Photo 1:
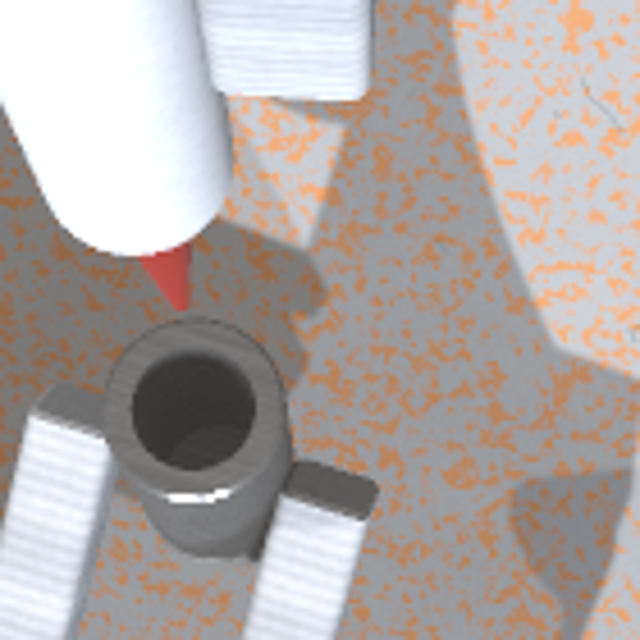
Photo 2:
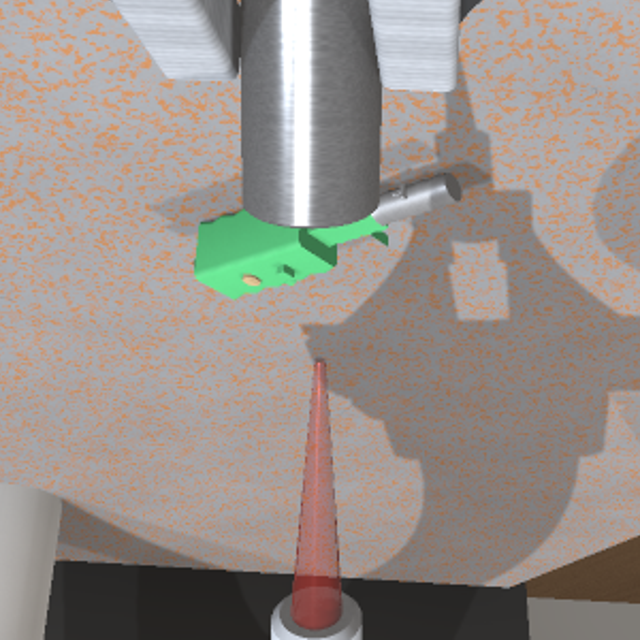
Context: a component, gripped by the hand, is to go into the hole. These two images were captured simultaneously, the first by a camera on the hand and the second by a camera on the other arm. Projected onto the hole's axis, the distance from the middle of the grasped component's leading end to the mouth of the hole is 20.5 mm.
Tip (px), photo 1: (180, 303)
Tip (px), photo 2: (320, 359)
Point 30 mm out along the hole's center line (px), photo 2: (308, 449)
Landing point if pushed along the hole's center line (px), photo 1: (199, 362)
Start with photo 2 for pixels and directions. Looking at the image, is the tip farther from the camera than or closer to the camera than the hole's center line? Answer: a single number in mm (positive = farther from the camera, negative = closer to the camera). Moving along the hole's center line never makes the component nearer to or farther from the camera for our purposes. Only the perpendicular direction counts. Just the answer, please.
3.5
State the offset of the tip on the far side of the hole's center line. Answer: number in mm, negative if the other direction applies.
3.5
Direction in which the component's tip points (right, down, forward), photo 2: [0.04, -0.96, -0.26]
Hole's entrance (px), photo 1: (193, 408)
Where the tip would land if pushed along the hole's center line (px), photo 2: (322, 193)
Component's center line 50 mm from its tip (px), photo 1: (111, 80)
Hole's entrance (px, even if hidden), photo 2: (311, 204)
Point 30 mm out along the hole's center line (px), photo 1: (164, 324)
